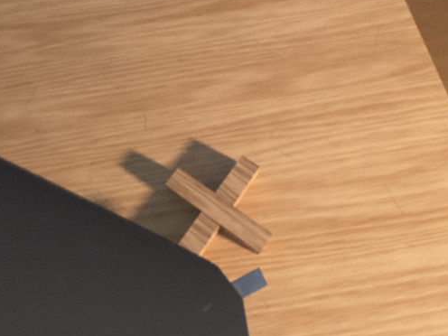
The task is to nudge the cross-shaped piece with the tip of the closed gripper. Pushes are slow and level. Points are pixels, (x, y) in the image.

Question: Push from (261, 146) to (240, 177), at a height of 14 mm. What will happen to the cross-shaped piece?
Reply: It slides along with almost no turn.
